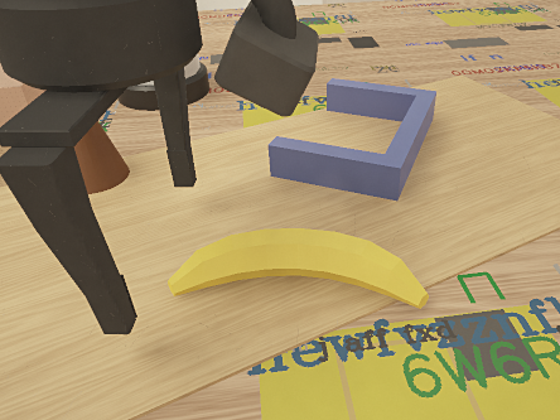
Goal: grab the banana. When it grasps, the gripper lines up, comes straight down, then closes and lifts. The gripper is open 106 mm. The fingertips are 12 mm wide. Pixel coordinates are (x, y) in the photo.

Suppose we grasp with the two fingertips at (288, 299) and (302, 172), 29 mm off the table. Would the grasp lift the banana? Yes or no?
No
